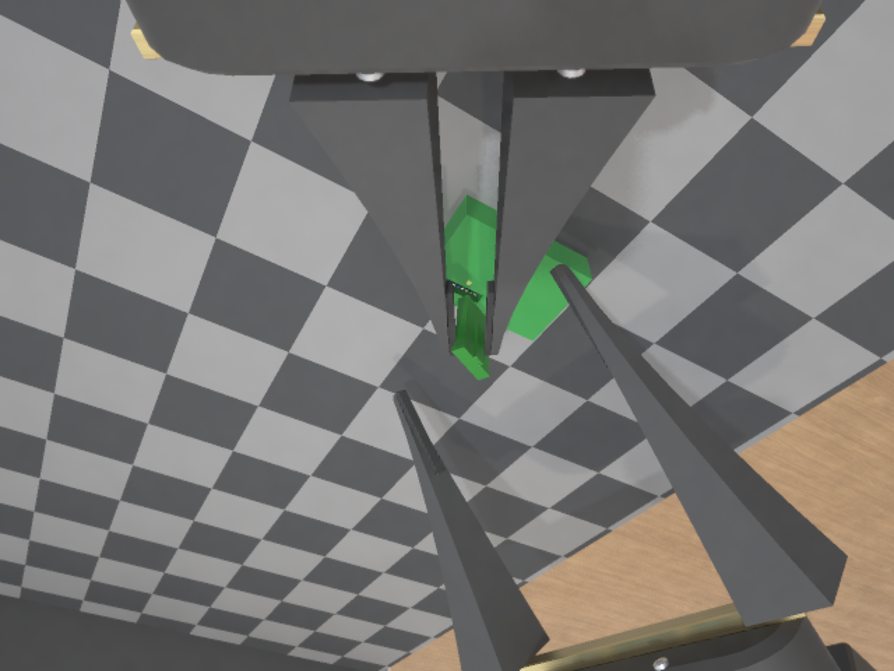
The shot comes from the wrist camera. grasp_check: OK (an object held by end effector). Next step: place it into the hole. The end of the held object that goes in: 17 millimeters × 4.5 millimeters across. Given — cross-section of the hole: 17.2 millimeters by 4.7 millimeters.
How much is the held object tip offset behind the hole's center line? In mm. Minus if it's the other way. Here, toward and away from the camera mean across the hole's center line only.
-0.4
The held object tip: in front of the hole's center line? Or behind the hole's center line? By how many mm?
In front, 0.4 mm
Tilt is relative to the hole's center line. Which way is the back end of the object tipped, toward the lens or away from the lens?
Away from the lens
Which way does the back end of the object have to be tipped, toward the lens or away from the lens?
Toward the lens
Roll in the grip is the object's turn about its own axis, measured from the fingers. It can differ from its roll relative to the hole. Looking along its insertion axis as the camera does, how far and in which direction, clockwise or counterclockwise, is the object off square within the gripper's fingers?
It's 30.7° counterclockwise off square in the fingers.
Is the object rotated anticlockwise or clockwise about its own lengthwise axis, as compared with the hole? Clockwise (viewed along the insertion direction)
Clockwise
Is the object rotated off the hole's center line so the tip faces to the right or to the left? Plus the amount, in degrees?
Right, 2.6 degrees
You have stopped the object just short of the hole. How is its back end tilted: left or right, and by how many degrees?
Left, 2.6°
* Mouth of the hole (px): (462, 291)
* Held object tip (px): (474, 309)
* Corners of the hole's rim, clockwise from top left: (446, 278), (483, 295), (477, 303), (441, 286)
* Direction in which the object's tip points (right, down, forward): [0.07, -0.74, 0.67]
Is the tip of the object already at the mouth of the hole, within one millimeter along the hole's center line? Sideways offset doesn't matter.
No
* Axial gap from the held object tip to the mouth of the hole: 12.0 mm
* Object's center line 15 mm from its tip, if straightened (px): (474, 336)
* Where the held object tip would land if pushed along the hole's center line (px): (474, 290)
